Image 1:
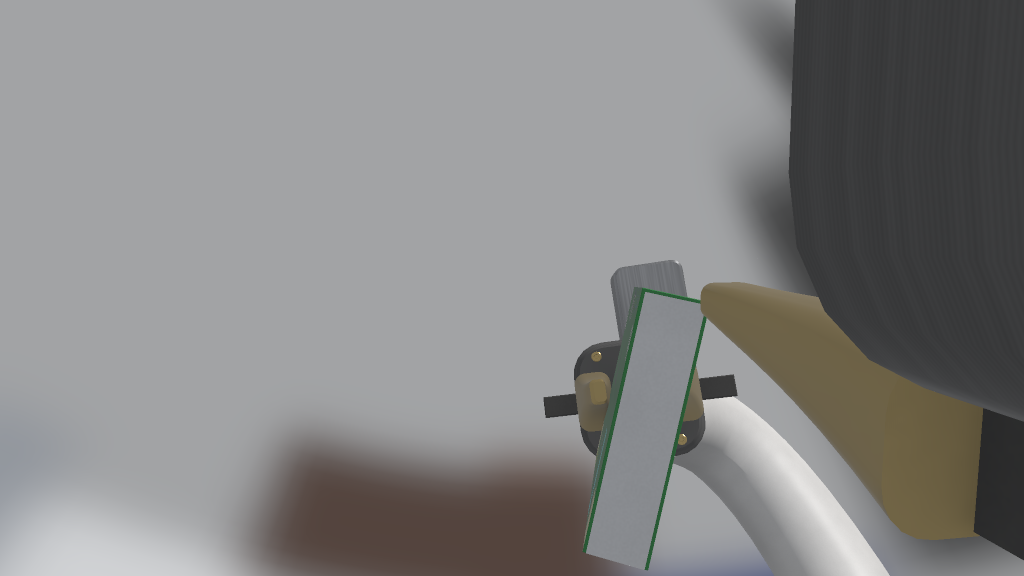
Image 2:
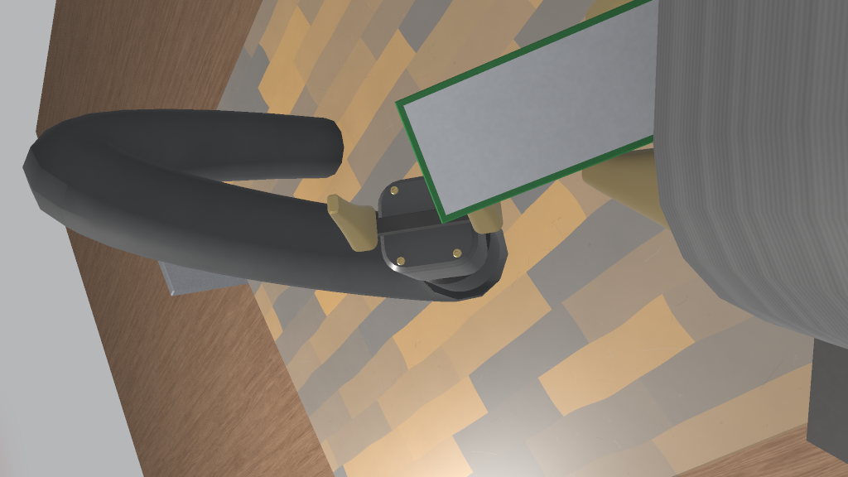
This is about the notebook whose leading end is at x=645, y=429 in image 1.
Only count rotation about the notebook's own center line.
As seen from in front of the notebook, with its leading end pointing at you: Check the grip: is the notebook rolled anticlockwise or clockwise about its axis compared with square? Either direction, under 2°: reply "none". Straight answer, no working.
clockwise
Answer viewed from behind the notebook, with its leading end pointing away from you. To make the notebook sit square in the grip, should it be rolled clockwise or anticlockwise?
clockwise
